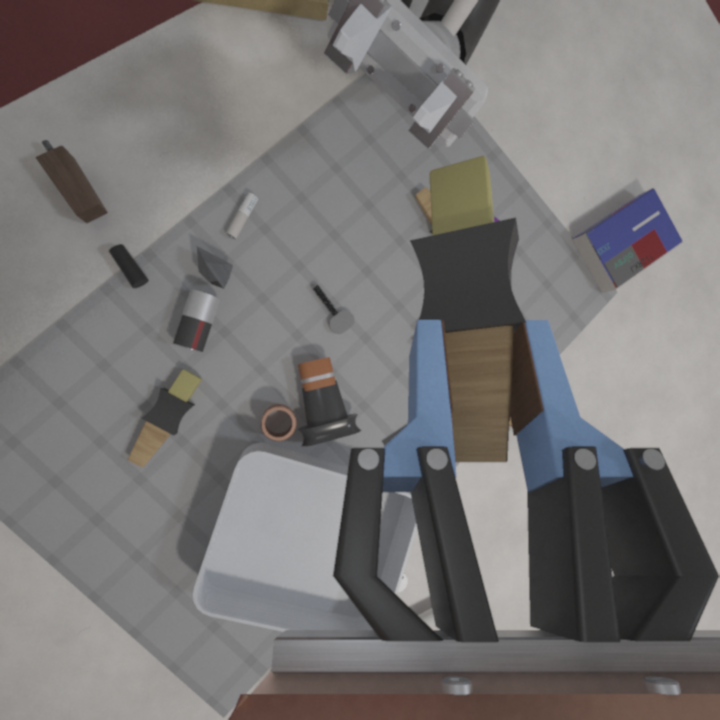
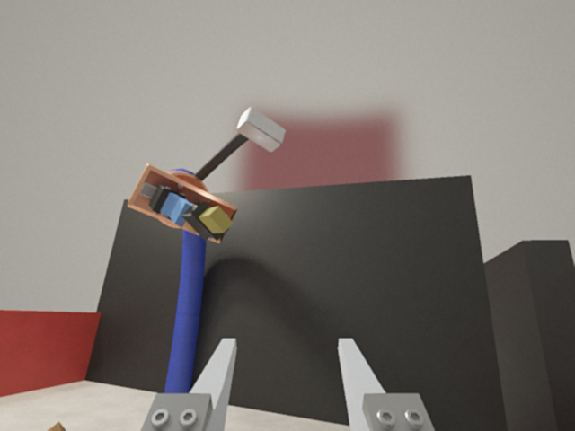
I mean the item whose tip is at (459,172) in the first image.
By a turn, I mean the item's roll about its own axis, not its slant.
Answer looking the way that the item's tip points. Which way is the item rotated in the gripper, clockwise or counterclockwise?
Counterclockwise
